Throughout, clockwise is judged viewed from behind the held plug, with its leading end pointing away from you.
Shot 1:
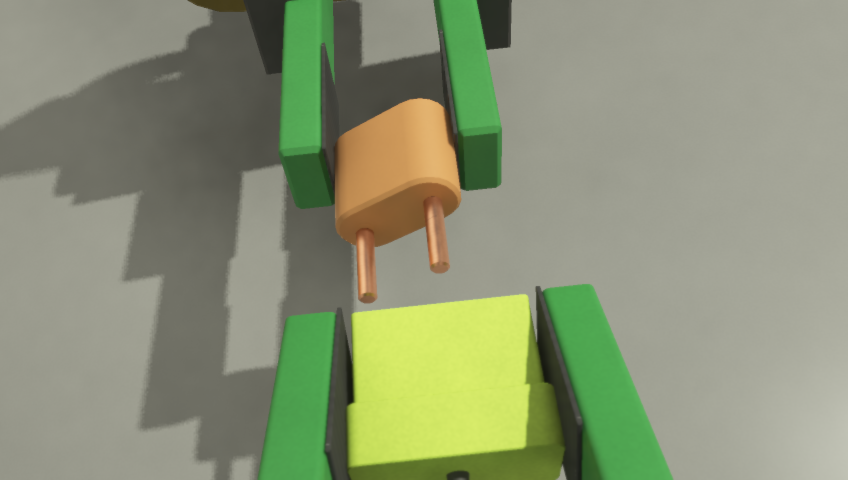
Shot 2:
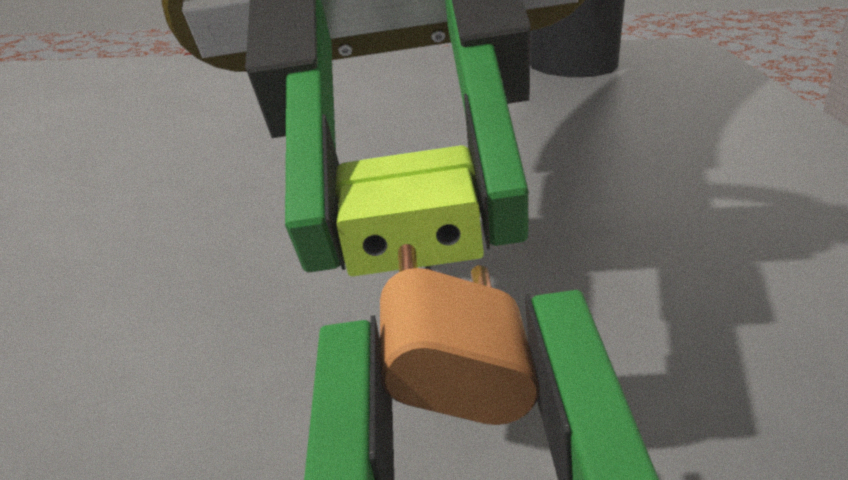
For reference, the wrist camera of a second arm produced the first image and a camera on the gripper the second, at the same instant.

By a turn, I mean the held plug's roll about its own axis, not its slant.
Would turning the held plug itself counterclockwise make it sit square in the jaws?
yes
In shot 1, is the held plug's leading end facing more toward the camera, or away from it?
toward
